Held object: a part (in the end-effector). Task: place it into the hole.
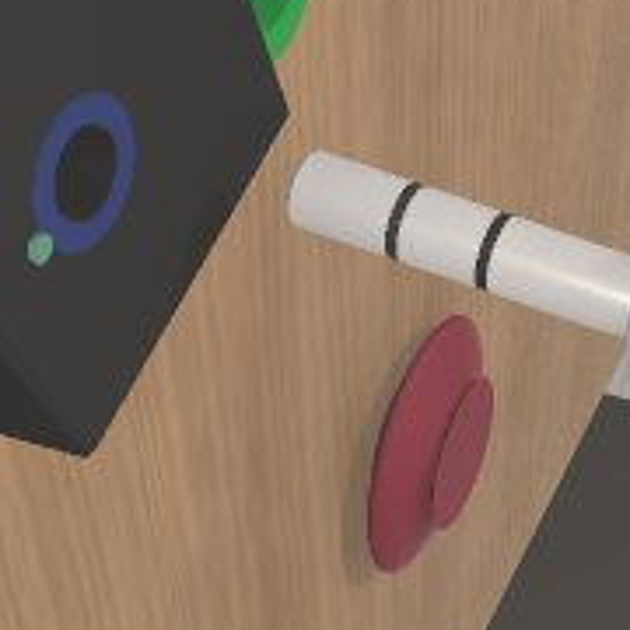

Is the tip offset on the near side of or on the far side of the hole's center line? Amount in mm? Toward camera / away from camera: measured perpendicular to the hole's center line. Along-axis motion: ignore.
Far side, 19 mm
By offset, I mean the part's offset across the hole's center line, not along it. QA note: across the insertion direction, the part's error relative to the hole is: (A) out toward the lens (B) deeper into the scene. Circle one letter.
B
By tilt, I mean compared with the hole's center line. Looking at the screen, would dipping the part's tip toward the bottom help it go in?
Yes
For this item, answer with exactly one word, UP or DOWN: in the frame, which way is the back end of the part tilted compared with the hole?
DOWN
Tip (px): (298, 184)
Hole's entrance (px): (85, 173)
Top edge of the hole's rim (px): (98, 123)
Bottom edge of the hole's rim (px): (73, 223)
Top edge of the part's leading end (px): (307, 158)
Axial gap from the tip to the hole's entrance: 6 mm
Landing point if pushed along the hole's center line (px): (226, 165)
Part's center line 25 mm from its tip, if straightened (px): (597, 264)
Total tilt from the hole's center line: 3.9°
